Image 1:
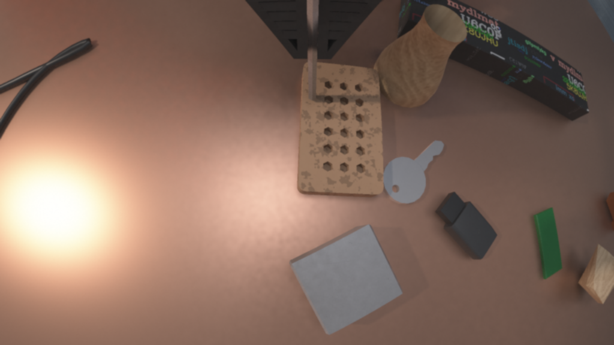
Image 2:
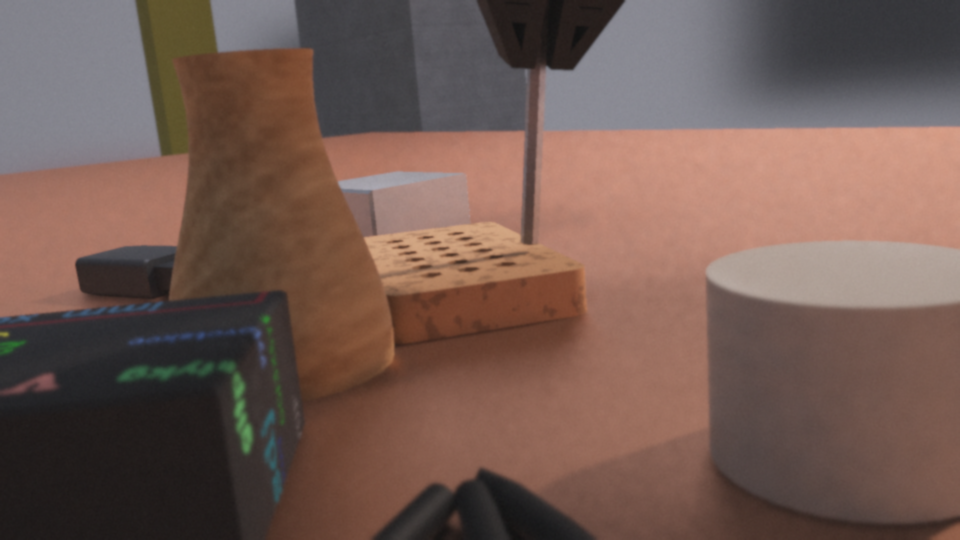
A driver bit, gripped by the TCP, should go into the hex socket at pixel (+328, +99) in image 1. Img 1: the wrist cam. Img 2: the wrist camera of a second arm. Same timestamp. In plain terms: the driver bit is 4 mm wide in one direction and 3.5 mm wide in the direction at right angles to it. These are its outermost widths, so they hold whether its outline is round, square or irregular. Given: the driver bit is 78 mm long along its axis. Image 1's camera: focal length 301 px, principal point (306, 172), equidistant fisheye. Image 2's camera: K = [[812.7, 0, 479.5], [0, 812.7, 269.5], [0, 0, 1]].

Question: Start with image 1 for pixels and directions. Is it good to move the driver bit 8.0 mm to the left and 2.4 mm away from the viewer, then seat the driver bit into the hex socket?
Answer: No. That move goes the wrong way. Swing the driver bit's rear end 6° to the right, pivoting on its lower end. Move the driver bit 8.0 mm to the right and 2.4 mm away from the viewer. Then guide it straight in.
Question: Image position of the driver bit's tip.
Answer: (312, 97)
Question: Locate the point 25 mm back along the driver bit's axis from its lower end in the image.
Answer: (312, 68)
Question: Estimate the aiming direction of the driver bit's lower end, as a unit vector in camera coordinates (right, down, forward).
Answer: [0.01, 0.24, 0.97]
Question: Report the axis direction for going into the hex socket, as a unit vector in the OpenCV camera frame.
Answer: [-0.10, 0.22, 0.97]
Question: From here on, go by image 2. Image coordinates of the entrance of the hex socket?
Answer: (493, 257)
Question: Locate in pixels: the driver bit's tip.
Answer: (529, 243)
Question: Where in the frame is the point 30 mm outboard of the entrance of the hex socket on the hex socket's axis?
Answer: (482, 115)
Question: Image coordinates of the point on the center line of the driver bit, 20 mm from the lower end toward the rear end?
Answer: (533, 150)
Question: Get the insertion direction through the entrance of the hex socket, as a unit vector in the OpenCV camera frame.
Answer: [0.08, 0.97, 0.22]
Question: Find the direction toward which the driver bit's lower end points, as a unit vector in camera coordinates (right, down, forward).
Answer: [-0.03, 0.98, 0.20]
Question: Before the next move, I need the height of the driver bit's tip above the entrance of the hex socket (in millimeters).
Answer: 1.8 mm
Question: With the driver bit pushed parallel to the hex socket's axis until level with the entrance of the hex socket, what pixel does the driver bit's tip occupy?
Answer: (529, 251)
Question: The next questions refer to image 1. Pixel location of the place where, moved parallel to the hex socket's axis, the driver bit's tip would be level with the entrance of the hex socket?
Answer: (311, 98)
